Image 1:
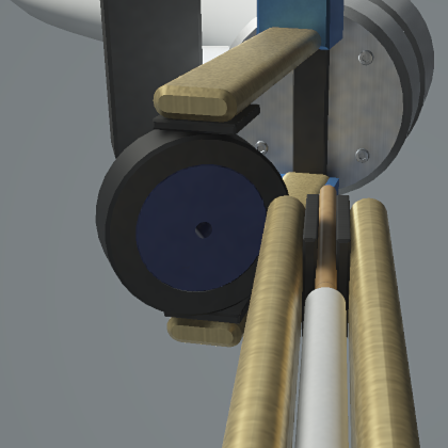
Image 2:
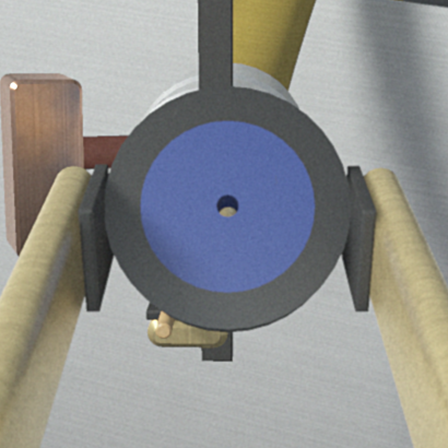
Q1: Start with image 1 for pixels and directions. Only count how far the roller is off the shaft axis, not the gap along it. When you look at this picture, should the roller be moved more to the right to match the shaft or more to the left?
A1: right
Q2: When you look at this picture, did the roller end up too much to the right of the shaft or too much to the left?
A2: left
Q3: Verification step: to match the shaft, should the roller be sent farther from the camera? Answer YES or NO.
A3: NO
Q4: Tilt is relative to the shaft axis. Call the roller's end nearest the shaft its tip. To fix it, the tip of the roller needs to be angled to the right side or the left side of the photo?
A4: It needs to be angled to the left side.
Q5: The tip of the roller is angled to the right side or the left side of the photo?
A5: It is angled to the right side.
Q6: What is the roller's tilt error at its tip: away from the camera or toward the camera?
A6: The tip is off by 7° toward the camera.
